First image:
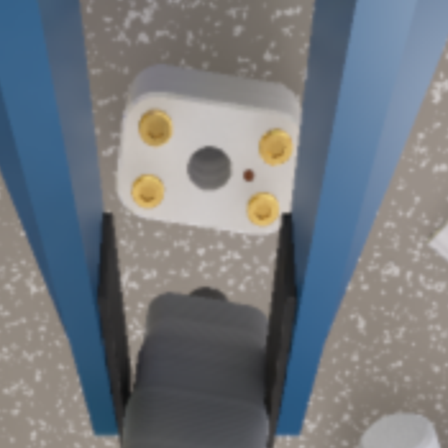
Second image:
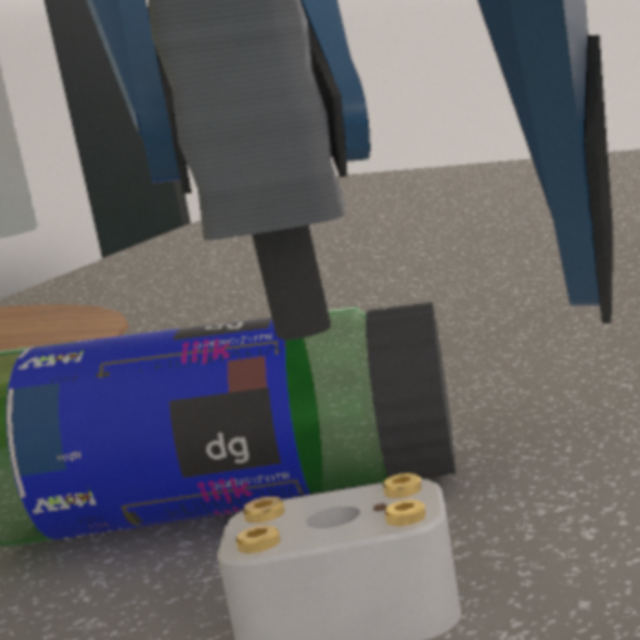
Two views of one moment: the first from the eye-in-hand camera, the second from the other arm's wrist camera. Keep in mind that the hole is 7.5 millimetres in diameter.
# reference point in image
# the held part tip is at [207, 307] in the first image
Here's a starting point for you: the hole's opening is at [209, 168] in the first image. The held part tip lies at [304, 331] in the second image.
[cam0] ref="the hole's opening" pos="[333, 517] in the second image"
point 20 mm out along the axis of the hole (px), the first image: [209, 218]
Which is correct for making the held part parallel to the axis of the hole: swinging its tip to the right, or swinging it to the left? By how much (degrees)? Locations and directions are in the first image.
left, 3°
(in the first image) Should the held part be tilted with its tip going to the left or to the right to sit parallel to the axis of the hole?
left
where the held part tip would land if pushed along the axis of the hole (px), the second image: [341, 542]
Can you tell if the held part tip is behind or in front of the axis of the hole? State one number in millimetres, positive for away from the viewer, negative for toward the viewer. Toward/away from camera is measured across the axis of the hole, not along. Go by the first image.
+9.8
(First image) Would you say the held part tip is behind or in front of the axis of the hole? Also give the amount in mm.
behind, 9.8 mm
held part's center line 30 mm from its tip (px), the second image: [248, 90]
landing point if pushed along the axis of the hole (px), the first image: [208, 225]
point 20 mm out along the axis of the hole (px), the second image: [308, 382]
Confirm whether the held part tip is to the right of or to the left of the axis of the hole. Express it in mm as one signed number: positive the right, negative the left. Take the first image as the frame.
-0.2
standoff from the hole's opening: 29.2 mm
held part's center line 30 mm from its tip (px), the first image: [193, 425]
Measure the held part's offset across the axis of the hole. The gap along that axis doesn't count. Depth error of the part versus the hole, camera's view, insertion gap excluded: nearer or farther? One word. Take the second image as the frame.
nearer
